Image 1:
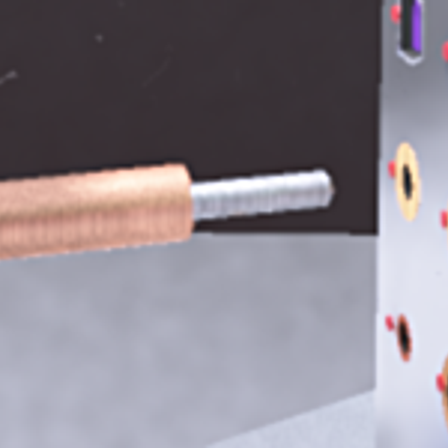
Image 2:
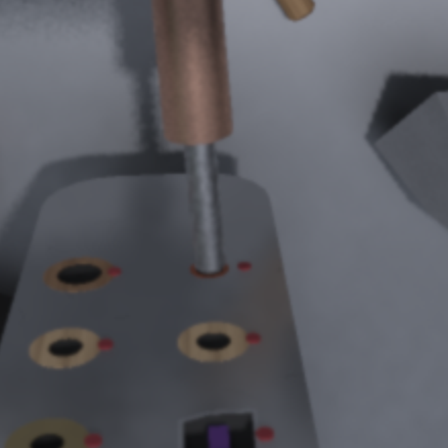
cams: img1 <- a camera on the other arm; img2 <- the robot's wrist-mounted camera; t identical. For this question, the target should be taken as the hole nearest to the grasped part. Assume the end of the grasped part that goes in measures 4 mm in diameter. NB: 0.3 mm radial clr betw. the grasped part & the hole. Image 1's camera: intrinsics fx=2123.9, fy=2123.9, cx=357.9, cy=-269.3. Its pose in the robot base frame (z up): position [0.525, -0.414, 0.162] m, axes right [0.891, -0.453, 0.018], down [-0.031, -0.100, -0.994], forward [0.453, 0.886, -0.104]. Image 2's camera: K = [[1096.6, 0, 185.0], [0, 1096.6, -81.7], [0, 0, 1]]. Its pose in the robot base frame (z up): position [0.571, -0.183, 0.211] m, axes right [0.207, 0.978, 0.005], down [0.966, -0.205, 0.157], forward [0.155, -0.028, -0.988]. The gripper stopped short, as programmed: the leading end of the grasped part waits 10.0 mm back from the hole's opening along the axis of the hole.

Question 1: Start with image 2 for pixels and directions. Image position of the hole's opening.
(213, 341)

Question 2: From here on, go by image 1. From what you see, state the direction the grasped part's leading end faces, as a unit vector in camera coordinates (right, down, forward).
[0.94, -0.02, 0.34]

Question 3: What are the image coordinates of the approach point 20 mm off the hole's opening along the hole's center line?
(247, 195)

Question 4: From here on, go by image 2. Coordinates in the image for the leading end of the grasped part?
(210, 268)

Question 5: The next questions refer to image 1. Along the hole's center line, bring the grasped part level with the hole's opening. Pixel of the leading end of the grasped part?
(407, 181)

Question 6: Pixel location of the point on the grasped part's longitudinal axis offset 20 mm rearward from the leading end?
(166, 204)

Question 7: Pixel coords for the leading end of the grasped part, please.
(328, 188)

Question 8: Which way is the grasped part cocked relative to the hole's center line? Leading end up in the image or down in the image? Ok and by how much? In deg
1 degree up

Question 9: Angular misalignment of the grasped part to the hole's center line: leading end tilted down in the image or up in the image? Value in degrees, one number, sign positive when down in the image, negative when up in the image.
-1

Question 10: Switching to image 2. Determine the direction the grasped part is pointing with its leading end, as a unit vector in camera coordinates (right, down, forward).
[0.09, 0.98, 0.15]

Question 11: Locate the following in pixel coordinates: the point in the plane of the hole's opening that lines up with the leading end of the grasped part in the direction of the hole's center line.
(213, 341)

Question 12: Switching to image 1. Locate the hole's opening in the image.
(407, 182)

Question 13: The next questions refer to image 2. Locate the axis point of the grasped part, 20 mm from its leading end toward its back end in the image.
(197, 116)

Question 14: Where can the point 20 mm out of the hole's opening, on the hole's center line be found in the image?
(207, 192)

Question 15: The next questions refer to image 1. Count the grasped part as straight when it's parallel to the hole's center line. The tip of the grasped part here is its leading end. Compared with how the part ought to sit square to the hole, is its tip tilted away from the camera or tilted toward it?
Away from the camera

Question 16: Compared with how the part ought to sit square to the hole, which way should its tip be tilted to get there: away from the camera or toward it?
Toward it

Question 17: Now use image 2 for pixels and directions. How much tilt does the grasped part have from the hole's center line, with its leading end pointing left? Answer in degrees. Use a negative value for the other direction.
-3
